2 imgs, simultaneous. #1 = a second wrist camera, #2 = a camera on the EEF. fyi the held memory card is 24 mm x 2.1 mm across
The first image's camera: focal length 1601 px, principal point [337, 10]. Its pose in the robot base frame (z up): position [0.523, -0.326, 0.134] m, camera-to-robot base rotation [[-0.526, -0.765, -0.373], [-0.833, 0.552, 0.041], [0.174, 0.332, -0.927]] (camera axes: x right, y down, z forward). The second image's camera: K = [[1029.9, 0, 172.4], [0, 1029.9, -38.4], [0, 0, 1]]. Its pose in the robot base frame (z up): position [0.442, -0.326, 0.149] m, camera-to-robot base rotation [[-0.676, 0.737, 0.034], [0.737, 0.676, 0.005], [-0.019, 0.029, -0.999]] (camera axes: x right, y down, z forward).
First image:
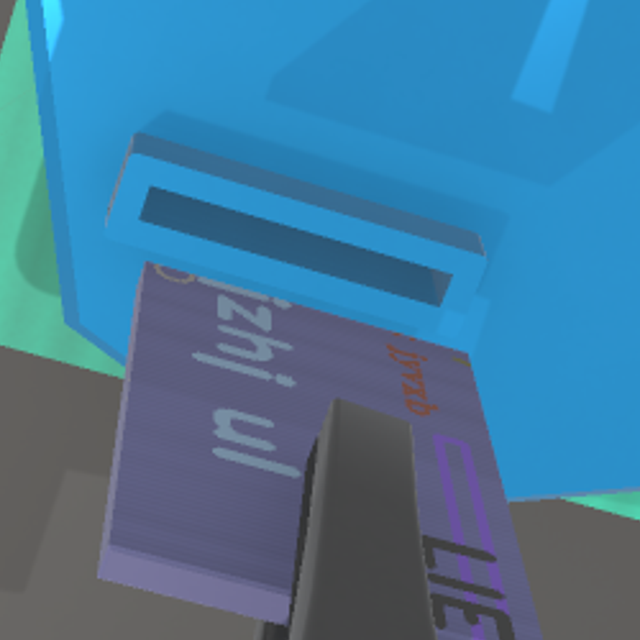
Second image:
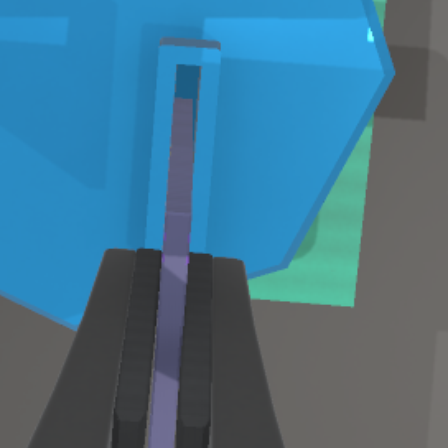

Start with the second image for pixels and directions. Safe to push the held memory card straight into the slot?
Yes. It's lined up and straight, so push it straight in.
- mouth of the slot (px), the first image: [297, 247]
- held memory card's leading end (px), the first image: [304, 318]
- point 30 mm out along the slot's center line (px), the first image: [314, 466]
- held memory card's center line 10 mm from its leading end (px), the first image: [309, 394]
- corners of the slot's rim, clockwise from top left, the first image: [150, 185], [453, 274], [439, 307], [138, 220]
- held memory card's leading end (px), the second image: [175, 202]
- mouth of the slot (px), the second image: [181, 163]
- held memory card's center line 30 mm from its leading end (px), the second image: [168, 342]
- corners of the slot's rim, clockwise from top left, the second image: [176, 63], [201, 65], [186, 260], [161, 258]
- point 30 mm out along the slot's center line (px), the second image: [175, 273]
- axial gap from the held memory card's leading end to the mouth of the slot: 12 mm
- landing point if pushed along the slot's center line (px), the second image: [178, 163]
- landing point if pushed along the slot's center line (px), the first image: [298, 242]
